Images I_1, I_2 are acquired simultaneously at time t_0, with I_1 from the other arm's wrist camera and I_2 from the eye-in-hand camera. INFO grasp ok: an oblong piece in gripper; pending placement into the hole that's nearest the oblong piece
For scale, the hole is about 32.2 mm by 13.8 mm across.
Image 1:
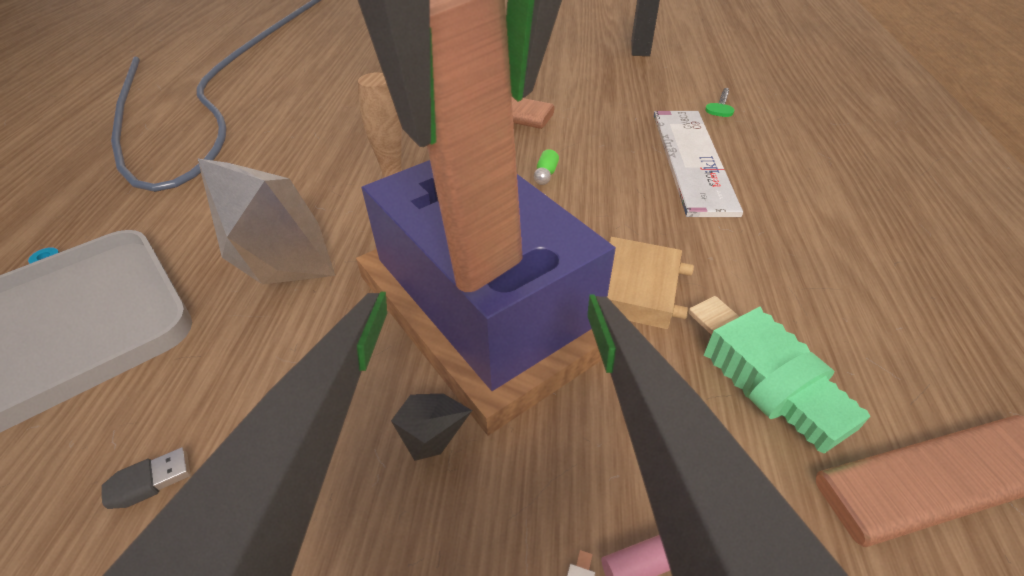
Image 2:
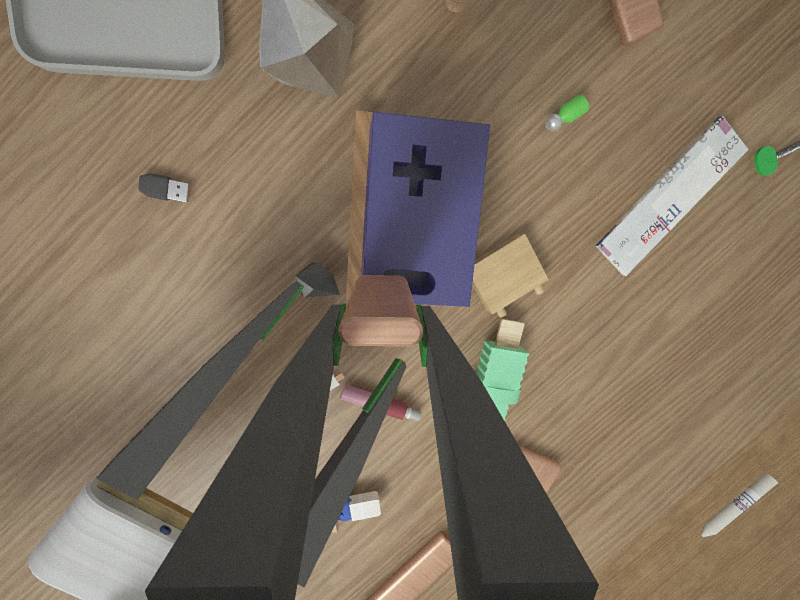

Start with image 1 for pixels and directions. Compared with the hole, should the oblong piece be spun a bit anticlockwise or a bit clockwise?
clockwise
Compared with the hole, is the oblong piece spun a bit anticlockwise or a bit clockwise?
anticlockwise
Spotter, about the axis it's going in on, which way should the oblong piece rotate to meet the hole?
Clockwise
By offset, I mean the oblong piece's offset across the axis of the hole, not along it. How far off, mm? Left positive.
12.8 mm
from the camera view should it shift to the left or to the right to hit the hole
to the right
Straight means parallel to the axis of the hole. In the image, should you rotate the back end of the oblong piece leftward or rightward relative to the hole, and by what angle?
Rightward, 3°
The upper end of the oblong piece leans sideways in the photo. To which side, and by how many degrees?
Left, 3°
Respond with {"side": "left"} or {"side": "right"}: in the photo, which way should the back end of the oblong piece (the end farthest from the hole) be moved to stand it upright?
{"side": "right"}
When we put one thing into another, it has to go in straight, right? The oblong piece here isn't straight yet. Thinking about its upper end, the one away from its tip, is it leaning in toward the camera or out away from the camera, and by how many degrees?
In toward the camera, 2 degrees.
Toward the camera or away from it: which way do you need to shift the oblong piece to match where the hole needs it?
Away
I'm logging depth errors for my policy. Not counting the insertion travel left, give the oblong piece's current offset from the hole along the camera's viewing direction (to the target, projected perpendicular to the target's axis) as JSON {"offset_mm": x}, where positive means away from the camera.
{"offset_mm": -9.5}
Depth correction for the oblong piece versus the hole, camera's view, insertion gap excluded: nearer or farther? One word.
farther
